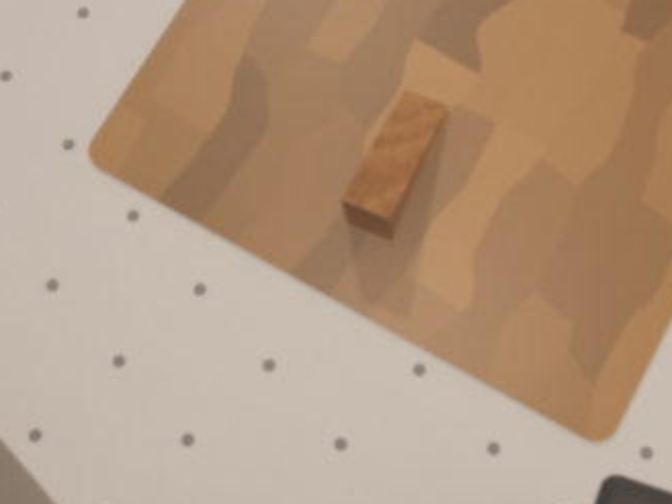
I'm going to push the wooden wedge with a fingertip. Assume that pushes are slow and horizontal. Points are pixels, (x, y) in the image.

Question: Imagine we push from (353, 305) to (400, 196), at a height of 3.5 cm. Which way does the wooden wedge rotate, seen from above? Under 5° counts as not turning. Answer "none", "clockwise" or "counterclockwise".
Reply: counterclockwise
